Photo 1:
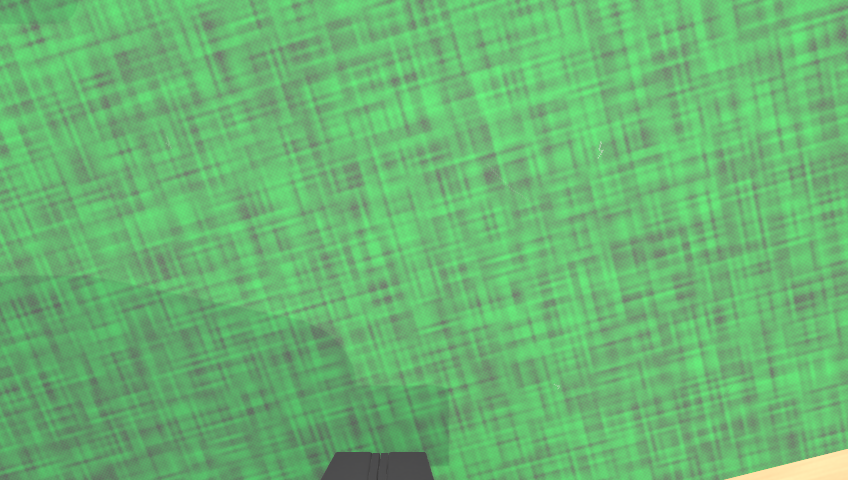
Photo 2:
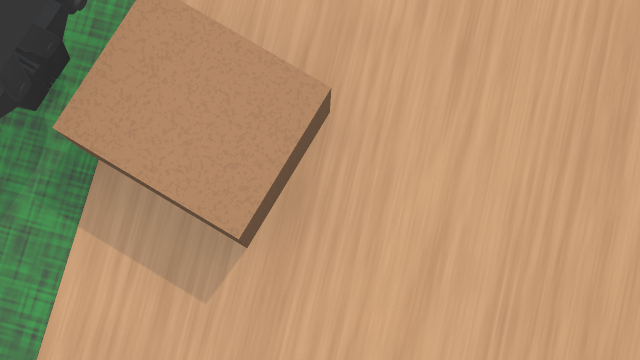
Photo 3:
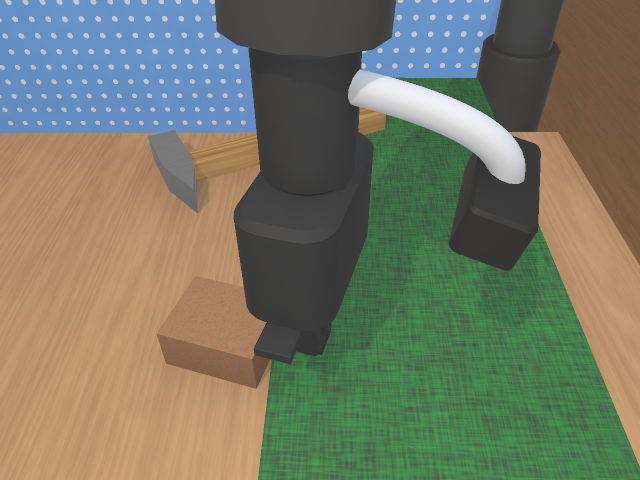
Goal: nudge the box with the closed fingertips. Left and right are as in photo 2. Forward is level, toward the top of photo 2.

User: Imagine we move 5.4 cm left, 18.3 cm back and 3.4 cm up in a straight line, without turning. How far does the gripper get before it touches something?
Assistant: All the way
